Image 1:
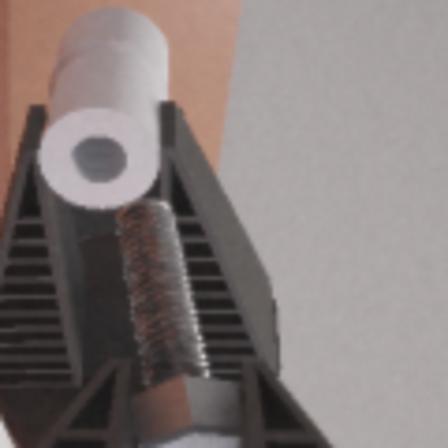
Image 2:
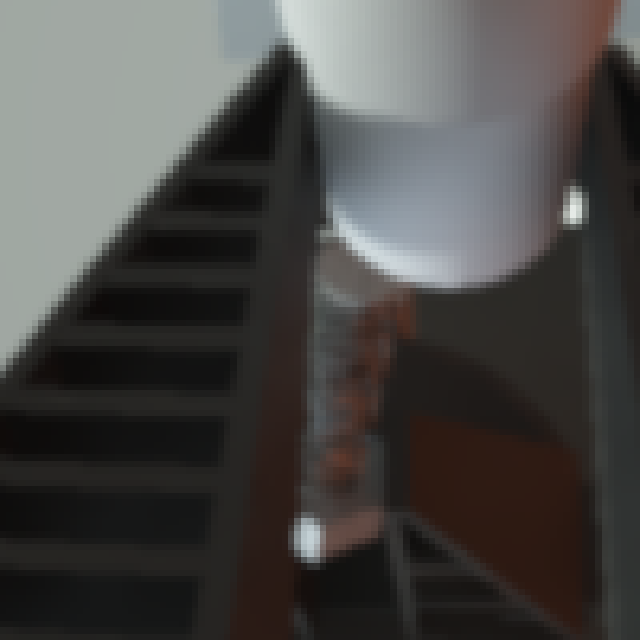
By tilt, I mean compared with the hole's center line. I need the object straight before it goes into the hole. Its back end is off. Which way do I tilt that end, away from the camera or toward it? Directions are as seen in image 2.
Away from the camera.

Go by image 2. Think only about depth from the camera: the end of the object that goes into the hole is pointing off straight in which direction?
Away from the camera

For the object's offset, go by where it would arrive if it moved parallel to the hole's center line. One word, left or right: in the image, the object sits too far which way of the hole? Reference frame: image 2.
left

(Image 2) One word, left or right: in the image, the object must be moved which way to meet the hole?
right

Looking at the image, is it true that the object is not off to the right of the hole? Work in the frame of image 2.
Yes

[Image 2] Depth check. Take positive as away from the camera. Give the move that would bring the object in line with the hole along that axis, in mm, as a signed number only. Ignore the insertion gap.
-1

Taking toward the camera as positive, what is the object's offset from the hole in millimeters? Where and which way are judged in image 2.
-1 mm

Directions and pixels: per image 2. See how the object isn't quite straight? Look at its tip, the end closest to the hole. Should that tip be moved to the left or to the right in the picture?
Left

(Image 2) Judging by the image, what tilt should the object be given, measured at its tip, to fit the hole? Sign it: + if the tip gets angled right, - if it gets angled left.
-11°
